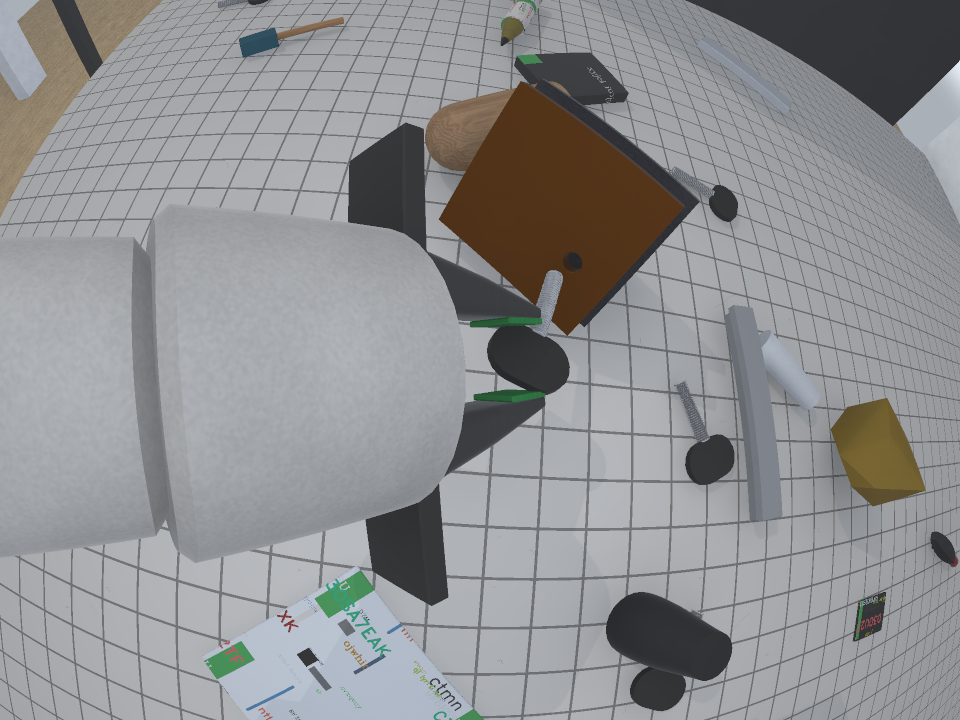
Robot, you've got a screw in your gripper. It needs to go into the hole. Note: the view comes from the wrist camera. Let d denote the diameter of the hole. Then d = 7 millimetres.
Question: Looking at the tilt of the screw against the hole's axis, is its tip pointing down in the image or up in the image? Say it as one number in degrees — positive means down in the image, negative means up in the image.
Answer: -27
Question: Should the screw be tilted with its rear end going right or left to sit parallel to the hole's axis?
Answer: Left
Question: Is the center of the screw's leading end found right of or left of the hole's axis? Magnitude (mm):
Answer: Left, 4 mm
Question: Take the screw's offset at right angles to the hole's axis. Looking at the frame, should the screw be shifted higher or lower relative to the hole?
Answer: Higher
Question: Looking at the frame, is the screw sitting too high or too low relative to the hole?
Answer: Too low
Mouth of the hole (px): [572, 262]
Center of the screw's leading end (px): [554, 276]
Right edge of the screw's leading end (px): [563, 276]
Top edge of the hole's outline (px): [572, 252]
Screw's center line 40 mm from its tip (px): [524, 373]
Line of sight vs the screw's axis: 46°
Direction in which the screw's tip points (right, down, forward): [0.31, -0.80, 0.51]
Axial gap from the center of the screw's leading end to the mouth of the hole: 5 mm
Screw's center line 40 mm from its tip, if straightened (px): [498, 315]
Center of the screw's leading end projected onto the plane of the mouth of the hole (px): [559, 272]
